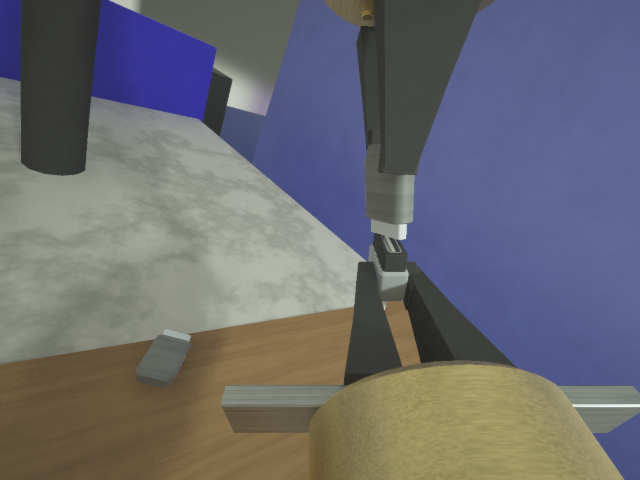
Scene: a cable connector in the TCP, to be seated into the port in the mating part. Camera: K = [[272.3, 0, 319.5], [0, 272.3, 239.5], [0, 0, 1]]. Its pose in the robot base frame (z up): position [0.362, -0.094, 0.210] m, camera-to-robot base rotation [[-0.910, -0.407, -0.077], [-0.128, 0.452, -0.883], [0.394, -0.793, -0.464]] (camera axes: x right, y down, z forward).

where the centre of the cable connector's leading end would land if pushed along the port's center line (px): (387, 239)
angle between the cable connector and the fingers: 7°
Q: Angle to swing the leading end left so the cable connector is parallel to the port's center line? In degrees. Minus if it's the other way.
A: +6
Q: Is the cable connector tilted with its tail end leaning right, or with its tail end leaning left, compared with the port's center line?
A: left
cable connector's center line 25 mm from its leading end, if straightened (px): (394, 181)
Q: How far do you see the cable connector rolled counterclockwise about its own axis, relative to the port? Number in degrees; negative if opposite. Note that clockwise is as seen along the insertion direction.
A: +26
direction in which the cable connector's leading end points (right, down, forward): [0.06, 0.96, 0.27]
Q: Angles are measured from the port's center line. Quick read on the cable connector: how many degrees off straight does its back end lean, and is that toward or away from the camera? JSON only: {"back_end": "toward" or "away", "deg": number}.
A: {"back_end": "away", "deg": 10}
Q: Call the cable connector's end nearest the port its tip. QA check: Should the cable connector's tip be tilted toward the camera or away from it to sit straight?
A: The tip should be tilted 10° away from the camera.
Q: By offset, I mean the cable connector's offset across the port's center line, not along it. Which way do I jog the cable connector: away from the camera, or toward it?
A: toward
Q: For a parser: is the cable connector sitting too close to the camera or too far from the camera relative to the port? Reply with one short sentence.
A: It is too far from the camera.
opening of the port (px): (389, 241)
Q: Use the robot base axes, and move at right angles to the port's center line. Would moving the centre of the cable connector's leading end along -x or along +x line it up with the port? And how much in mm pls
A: -x, 1.0 mm
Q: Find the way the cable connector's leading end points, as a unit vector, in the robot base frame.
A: [-0.47, 0.19, -0.86]
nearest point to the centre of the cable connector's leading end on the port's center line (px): (390, 236)
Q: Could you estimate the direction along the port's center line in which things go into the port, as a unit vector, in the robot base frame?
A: [-0.40, 0.00, -0.92]
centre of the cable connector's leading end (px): (387, 234)
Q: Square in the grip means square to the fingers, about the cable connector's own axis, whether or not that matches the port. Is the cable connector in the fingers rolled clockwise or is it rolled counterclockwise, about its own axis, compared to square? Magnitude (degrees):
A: counterclockwise, 26°
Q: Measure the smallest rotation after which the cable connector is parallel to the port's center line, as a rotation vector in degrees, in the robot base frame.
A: [-10, -5, 4]
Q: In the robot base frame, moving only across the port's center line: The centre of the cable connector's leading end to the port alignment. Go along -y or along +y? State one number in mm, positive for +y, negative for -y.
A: +1.7
